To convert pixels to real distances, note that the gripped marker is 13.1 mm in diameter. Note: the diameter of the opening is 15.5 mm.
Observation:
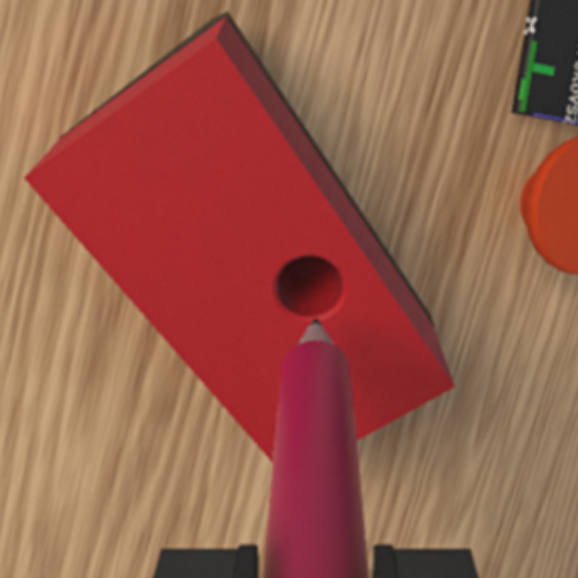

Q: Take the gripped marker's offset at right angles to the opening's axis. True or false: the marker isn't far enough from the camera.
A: False

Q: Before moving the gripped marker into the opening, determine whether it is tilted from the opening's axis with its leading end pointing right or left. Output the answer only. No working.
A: right

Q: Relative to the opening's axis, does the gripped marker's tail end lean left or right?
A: left

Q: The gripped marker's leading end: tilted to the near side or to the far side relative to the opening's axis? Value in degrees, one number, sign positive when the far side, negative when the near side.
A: 6

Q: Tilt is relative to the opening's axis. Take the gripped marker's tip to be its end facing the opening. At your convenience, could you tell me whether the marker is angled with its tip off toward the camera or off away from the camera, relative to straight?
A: Away

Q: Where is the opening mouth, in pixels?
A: [309, 288]

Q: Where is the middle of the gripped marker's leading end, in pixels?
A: [315, 320]

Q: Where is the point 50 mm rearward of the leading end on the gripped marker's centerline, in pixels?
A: [315, 437]

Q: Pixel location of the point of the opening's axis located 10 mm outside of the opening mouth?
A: [311, 308]

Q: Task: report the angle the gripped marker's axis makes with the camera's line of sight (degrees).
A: 22 degrees

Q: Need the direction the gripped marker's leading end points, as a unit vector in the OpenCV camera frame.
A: [0.00, -0.39, 0.92]

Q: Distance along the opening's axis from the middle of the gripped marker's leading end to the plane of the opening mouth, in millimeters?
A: 12.0 mm

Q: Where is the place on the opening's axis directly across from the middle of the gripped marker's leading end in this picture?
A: [311, 312]

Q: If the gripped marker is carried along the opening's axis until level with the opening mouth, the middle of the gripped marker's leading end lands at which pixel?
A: [314, 296]

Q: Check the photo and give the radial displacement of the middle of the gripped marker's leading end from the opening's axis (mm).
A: 2.2 mm
